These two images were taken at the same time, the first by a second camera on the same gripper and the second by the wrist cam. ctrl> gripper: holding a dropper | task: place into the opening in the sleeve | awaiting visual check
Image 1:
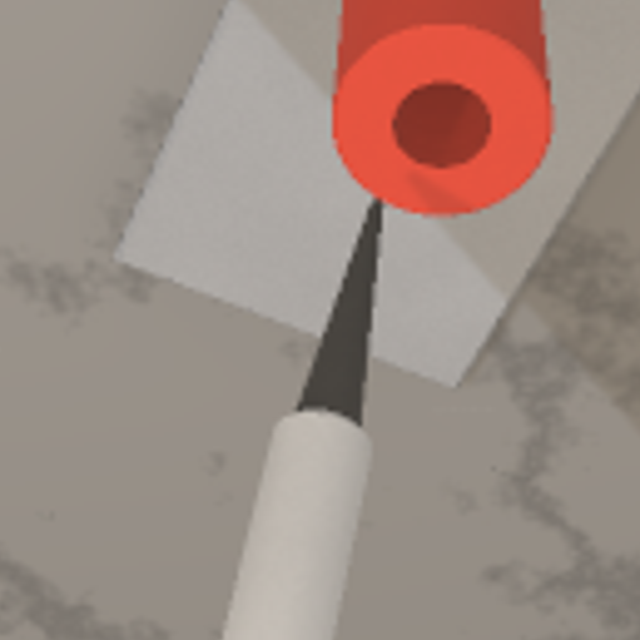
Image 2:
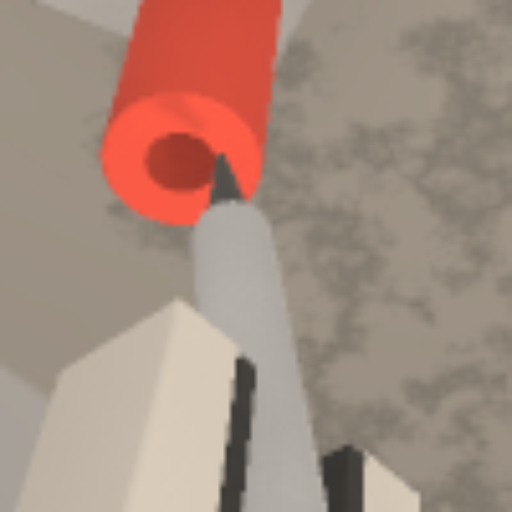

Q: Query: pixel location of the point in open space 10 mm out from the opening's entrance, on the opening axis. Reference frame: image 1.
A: (442, 185)
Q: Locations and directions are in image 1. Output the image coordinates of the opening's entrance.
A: (441, 125)
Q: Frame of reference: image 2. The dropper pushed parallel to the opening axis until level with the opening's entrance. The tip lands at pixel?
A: (225, 130)
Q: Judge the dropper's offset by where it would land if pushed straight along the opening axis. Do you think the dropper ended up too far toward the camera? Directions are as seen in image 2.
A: Yes
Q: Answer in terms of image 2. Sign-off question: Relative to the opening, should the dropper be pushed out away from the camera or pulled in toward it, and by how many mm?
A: Out away from the camera, 6 mm
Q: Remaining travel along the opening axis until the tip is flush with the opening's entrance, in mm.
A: 5 mm
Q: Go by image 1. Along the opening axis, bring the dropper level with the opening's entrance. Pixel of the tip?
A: (378, 171)
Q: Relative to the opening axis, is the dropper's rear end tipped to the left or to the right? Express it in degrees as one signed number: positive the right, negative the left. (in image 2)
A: 5
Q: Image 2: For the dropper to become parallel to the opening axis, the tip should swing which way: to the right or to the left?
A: right
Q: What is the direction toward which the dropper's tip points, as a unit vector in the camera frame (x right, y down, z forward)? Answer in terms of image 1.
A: [0.20, -0.79, 0.58]
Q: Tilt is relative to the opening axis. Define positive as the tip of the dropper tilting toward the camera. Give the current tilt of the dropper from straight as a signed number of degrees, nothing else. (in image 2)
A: -19
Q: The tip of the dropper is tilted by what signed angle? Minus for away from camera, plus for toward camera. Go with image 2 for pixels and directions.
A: -19°
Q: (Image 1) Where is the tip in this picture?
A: (377, 203)
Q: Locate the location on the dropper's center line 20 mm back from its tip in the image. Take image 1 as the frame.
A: (335, 388)
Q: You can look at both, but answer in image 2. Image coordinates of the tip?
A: (220, 157)
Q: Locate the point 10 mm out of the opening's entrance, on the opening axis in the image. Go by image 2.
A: (170, 216)
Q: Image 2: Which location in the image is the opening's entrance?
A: (180, 163)
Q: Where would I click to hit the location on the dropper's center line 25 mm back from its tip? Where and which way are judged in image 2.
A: (232, 238)
